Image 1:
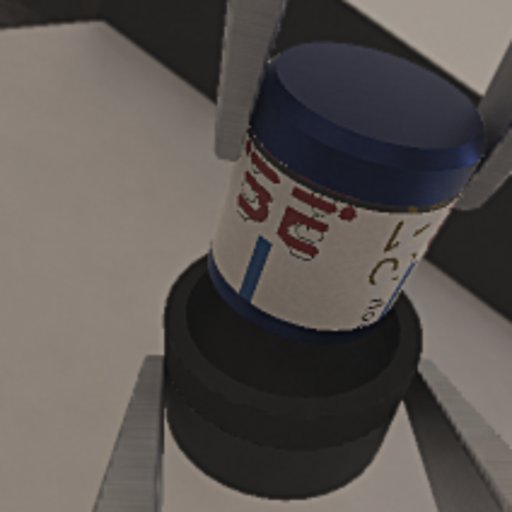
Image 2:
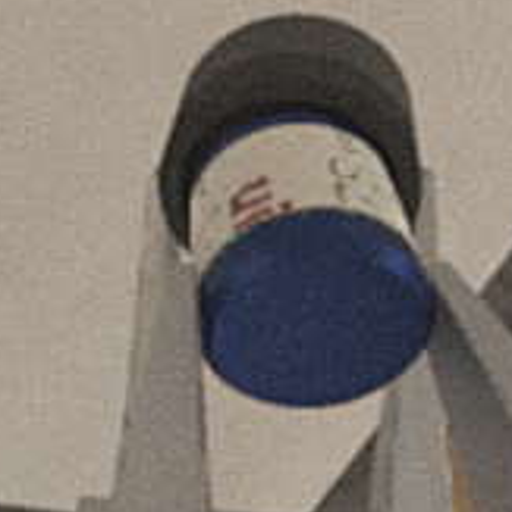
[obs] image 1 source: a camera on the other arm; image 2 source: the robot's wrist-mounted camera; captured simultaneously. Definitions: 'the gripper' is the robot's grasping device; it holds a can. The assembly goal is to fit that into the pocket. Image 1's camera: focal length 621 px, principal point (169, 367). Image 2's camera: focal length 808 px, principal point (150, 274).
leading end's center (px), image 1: (294, 284)
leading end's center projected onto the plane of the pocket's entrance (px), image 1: (290, 301)
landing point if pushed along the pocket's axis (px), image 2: (287, 180)
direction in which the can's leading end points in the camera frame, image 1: [-0.17, 0.64, 0.75]
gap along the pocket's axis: 4.5 mm
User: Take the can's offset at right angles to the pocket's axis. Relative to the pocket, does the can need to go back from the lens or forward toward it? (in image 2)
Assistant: Back from the lens, 3.6 mm.
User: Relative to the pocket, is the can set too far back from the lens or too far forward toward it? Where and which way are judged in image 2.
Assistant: Too far forward toward the lens, 3.6 mm.
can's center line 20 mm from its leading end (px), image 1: (333, 194)
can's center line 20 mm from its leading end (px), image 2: (301, 263)
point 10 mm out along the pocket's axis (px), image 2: (282, 228)
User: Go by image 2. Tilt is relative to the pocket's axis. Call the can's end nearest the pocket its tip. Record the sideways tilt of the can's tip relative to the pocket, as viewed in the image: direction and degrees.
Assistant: Left, 9.9°
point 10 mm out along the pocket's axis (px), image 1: (299, 274)
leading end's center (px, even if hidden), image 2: (286, 194)
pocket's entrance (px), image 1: (291, 314)
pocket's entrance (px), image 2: (285, 197)
